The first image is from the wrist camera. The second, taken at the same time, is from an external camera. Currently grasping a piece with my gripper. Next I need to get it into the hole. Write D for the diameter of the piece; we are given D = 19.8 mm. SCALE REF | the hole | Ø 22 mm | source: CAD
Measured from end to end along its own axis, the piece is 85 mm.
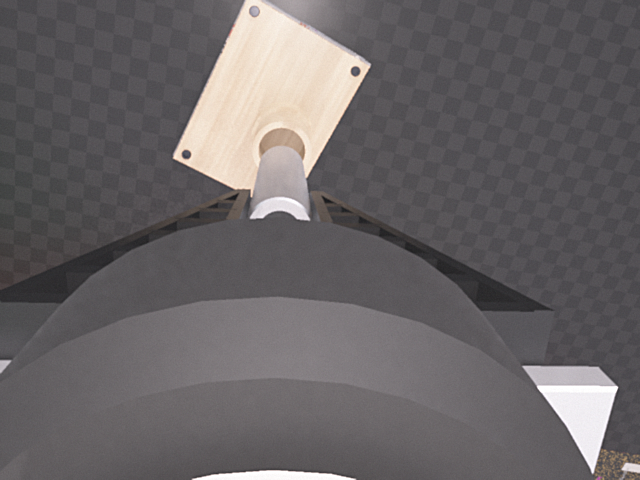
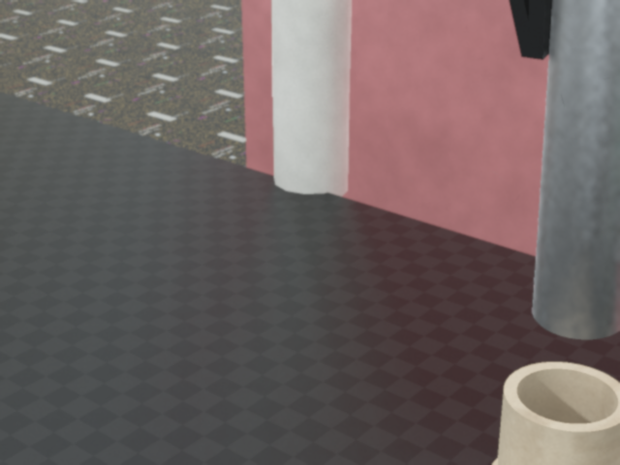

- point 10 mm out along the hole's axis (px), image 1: [281, 156]
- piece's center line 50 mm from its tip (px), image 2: [598, 95]
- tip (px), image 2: [579, 313]
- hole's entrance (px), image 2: [567, 395]
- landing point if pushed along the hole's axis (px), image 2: [570, 389]
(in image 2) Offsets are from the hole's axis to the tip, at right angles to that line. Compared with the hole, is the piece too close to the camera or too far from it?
Too far
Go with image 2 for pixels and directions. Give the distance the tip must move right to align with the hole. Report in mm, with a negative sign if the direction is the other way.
-1
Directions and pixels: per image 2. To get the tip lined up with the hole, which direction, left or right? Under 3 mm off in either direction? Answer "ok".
ok
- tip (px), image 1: [281, 168]
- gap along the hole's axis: 19 mm
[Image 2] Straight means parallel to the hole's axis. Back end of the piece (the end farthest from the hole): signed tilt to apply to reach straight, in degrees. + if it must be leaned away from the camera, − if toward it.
4°
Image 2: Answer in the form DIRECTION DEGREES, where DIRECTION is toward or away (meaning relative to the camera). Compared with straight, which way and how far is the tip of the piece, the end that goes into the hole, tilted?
away 4
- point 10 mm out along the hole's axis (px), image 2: [571, 356]
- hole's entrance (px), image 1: [281, 151]
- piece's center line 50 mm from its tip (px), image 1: [280, 198]
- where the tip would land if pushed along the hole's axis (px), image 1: [281, 156]
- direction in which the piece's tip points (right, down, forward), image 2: [0.05, 0.88, 0.48]
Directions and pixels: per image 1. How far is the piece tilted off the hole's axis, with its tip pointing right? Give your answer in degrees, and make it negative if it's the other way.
0
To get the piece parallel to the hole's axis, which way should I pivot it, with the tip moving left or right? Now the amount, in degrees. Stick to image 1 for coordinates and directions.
0°
